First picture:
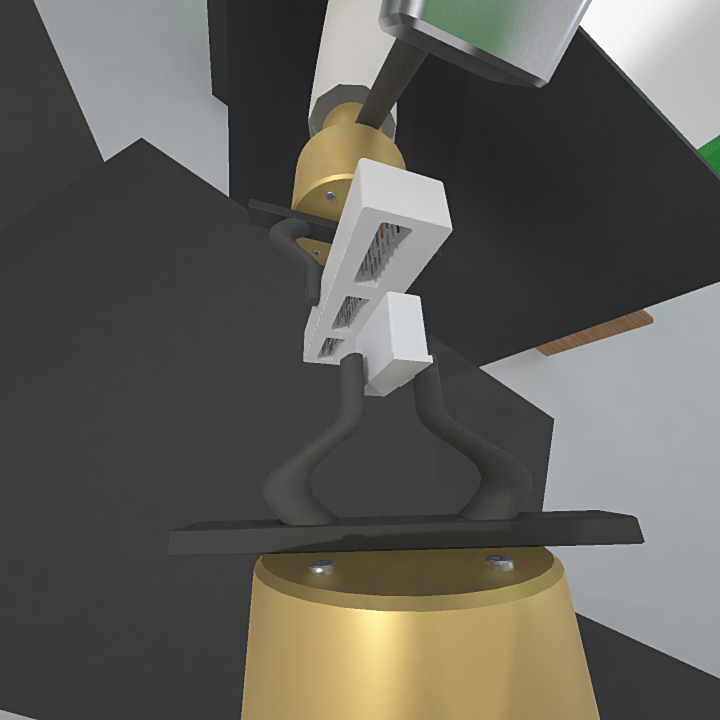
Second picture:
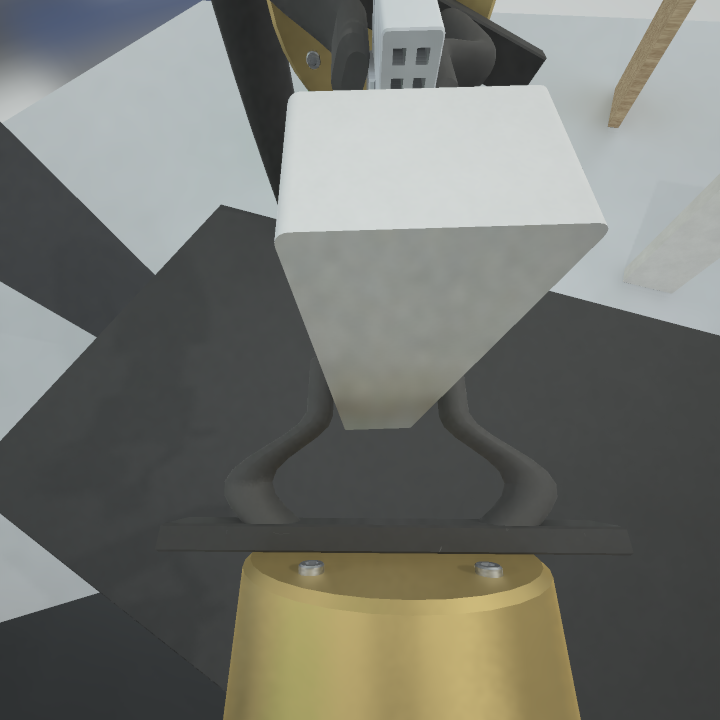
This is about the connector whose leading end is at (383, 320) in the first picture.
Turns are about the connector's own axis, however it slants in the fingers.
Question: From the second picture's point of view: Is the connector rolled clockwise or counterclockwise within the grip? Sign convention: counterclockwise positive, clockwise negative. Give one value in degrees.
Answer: +20

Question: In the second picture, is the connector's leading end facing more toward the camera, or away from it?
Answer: Toward

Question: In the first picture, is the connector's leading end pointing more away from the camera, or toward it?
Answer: Away
